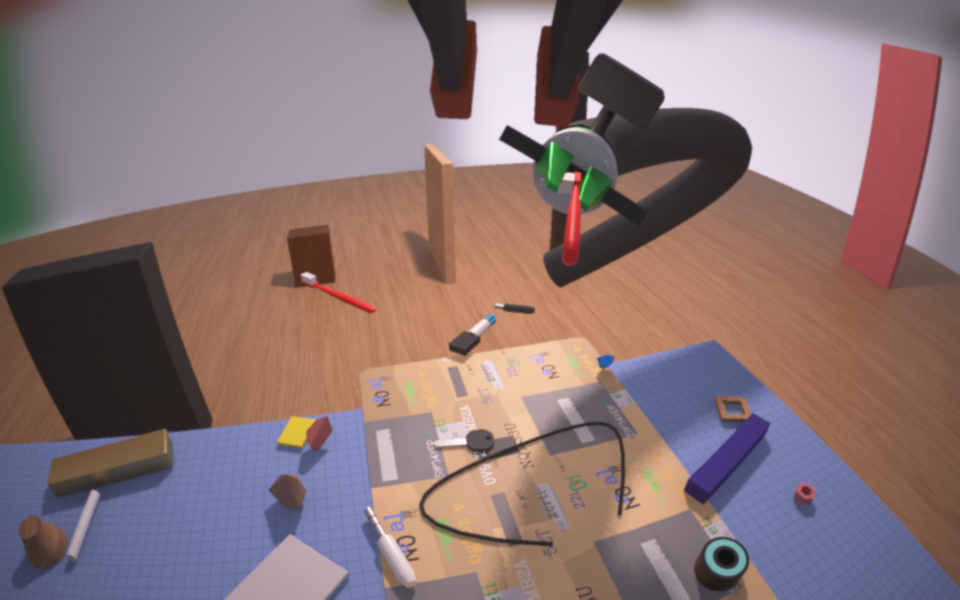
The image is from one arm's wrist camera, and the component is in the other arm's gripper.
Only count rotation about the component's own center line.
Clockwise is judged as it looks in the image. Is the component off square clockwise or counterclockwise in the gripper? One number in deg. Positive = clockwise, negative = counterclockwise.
-24

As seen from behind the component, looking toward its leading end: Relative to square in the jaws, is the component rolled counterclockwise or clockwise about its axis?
clockwise

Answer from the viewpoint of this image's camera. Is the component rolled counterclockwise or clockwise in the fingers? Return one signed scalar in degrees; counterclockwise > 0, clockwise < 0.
+24

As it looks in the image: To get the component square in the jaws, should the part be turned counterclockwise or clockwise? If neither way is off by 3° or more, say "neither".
clockwise
